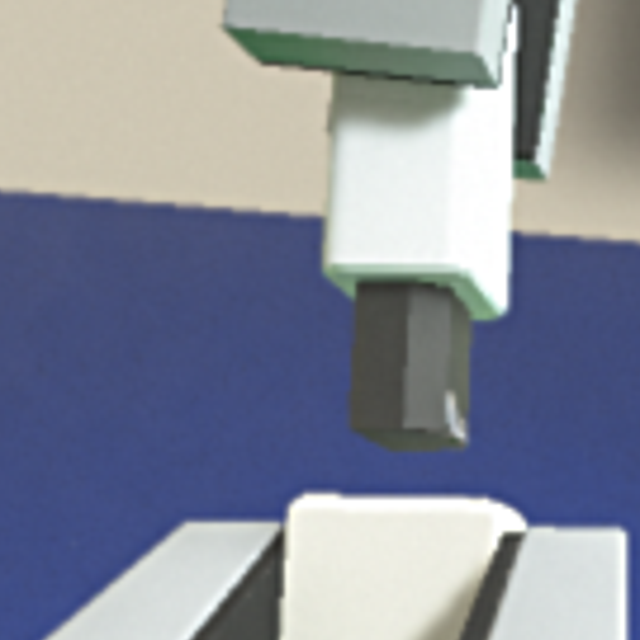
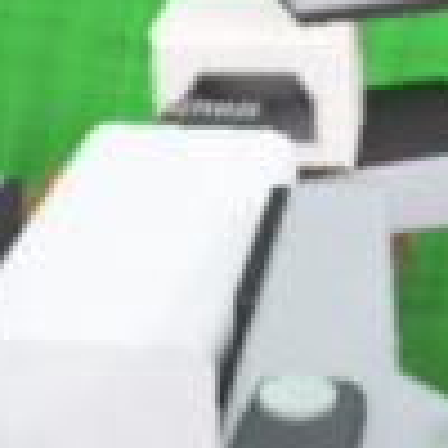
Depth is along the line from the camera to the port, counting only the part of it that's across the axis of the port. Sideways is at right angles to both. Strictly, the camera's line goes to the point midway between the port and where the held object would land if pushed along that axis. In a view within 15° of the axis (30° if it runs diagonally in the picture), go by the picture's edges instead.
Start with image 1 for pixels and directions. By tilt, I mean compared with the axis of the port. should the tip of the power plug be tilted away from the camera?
yes

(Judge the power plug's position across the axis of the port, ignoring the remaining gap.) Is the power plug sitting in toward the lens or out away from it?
out

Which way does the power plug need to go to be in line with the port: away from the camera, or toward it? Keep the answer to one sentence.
It needs to go toward the camera.

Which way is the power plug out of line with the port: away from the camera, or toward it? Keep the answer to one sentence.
It is out of line away from the camera.
